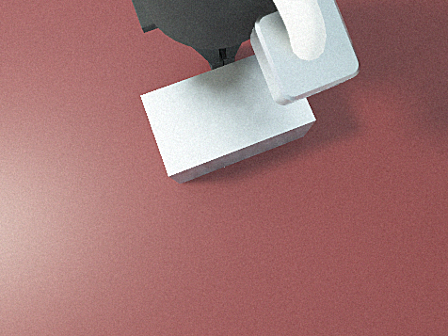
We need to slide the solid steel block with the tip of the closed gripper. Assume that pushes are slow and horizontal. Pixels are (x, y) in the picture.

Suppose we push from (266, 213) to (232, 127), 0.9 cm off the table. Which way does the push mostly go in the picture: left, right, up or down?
up

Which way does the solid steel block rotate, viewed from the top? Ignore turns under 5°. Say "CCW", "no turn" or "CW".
no turn
